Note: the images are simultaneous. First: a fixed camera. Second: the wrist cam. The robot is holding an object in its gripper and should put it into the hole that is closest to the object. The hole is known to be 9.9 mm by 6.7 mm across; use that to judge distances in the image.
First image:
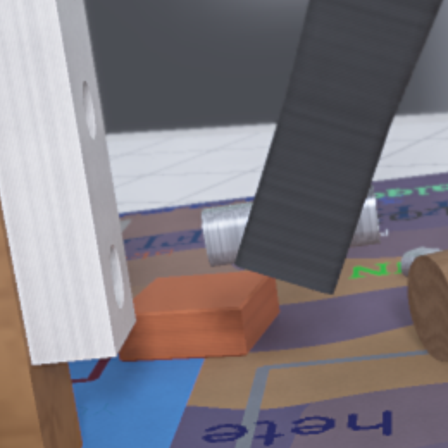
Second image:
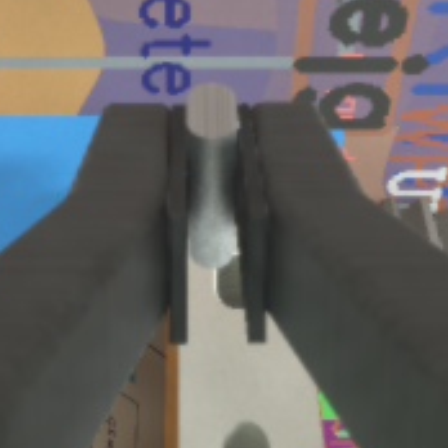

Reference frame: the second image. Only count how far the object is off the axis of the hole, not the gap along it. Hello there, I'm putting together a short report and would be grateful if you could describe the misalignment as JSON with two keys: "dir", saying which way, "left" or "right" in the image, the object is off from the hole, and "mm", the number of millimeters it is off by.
{"dir": "left", "mm": 4.2}
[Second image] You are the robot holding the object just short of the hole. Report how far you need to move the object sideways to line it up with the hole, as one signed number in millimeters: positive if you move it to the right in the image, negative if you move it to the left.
+4.2 mm
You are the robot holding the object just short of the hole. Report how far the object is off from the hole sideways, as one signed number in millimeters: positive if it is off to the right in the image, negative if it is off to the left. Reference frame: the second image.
-4.2 mm
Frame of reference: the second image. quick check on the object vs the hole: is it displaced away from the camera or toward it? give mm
toward the camera, 3.8 mm
